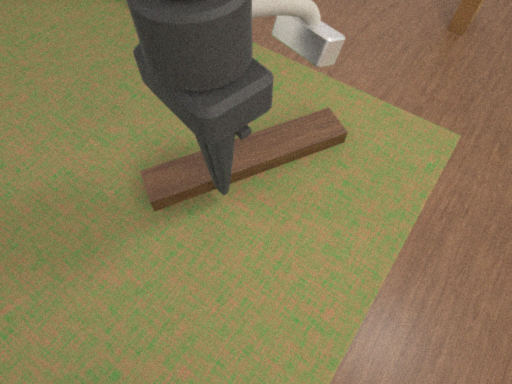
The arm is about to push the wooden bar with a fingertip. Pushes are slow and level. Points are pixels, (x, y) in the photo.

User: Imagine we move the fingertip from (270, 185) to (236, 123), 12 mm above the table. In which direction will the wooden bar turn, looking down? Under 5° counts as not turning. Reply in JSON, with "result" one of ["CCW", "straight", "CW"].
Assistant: {"result": "CCW"}
